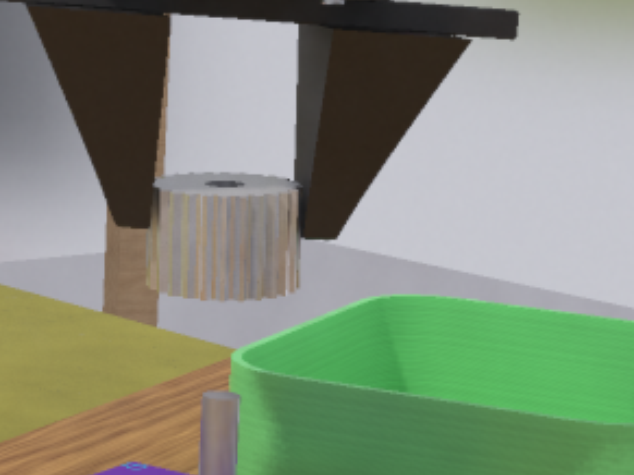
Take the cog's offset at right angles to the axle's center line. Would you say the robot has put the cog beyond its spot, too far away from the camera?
No
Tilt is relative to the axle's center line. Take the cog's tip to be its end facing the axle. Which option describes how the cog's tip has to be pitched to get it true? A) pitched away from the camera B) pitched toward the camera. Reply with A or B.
B
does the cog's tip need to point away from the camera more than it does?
no
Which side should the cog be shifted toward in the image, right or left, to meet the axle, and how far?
Right, 0.9 mm
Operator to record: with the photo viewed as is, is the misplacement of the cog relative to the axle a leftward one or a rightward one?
Leftward
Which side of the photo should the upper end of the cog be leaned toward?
The right.
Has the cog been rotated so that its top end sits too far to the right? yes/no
no
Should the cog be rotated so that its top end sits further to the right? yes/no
yes
